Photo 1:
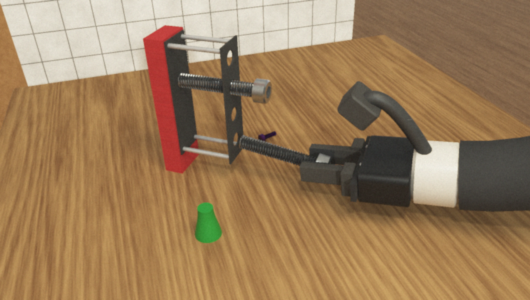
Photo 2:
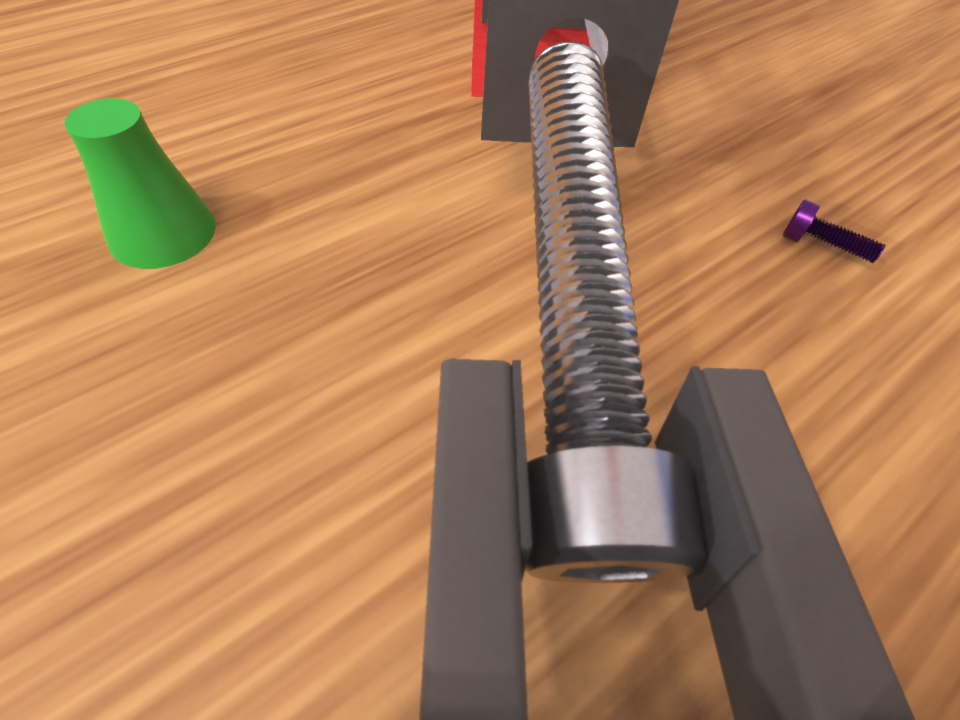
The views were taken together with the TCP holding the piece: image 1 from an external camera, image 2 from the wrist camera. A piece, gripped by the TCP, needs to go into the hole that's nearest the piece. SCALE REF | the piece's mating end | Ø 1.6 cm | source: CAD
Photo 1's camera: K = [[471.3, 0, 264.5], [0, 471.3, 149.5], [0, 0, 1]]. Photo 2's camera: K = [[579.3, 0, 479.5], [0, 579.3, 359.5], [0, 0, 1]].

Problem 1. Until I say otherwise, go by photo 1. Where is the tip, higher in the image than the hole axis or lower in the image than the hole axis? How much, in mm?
Lower, 1.2 mm
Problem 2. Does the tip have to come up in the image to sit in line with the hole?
Yes
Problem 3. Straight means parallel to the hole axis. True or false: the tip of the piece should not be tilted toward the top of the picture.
True
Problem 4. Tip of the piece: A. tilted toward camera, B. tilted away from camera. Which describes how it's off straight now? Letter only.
A
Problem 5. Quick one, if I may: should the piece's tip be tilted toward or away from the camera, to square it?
Away
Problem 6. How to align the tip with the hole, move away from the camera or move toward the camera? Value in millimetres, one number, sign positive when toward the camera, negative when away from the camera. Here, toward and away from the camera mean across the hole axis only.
-1.6
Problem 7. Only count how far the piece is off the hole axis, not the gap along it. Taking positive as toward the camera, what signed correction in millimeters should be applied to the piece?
-1.6 mm
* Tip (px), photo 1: [241, 141]
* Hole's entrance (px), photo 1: [236, 139]
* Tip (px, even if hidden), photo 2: [565, 73]
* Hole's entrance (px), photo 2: [571, 57]
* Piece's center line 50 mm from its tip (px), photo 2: [581, 262]
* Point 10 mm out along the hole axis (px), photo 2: [576, 81]
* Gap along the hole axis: 6.9 mm
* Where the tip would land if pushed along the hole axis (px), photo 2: [562, 57]
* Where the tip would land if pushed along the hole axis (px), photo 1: [235, 140]
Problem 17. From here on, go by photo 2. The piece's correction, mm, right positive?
1.9 mm
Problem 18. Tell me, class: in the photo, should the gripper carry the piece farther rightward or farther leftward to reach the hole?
It should carry it farther rightward.
